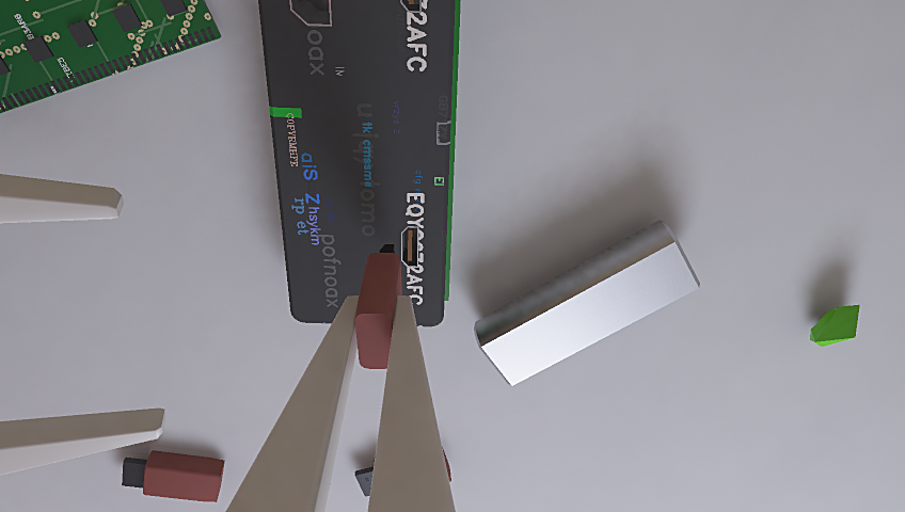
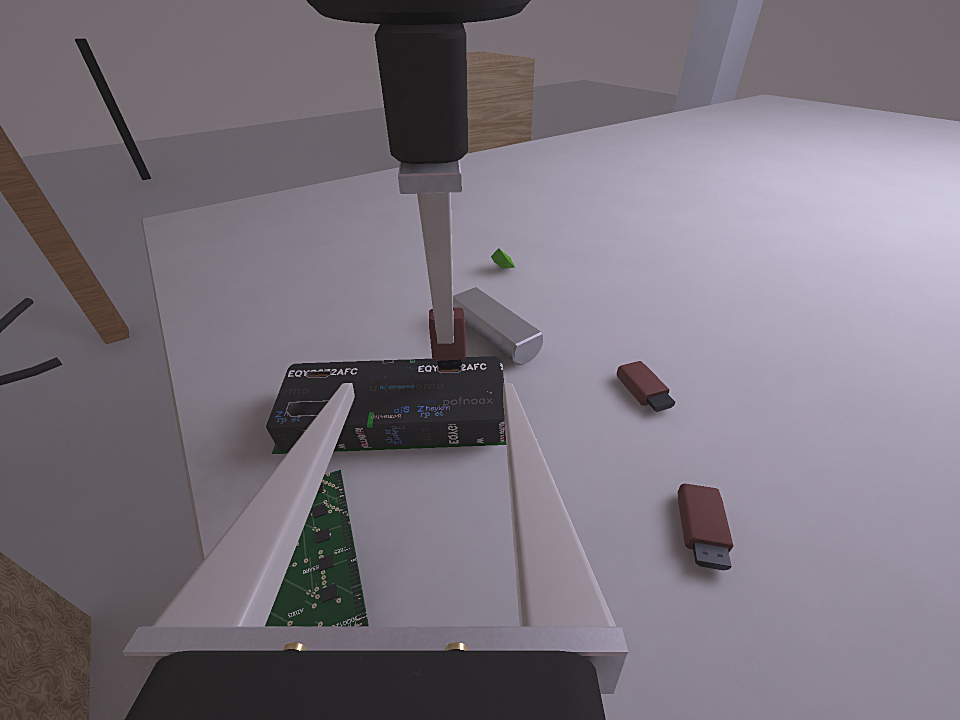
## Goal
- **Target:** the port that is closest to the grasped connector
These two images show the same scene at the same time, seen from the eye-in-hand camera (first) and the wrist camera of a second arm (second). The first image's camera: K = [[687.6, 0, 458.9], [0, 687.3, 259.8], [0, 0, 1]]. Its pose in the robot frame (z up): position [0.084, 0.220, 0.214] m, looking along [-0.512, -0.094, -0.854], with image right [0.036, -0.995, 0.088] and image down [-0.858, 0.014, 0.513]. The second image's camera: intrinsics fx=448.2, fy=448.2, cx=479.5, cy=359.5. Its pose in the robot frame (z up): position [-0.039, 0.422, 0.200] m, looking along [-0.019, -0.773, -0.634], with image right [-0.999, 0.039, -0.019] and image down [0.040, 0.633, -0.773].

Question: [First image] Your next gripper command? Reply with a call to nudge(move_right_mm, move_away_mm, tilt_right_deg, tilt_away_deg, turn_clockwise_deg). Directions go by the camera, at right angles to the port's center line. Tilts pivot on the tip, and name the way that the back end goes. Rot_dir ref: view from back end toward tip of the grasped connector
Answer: nudge(6.0, -1.4, 0, -1, 2)
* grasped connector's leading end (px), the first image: (388, 263)
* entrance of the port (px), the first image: (409, 247)
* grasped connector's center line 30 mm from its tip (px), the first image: (378, 322)
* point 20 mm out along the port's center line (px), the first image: (405, 280)
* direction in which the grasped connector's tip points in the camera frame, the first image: [0.00, -0.53, 0.85]
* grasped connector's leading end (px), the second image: (449, 365)
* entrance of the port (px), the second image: (449, 369)
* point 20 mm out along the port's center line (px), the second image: (447, 345)
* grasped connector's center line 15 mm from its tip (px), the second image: (448, 346)
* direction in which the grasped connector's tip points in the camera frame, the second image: [0.00, 0.72, 0.70]
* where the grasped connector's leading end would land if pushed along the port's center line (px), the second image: (450, 376)
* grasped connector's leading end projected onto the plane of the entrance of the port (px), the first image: (390, 248)
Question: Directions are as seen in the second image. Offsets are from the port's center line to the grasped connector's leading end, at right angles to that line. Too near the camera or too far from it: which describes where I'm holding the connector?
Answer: Too near the camera.
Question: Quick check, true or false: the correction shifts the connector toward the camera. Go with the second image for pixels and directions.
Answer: False
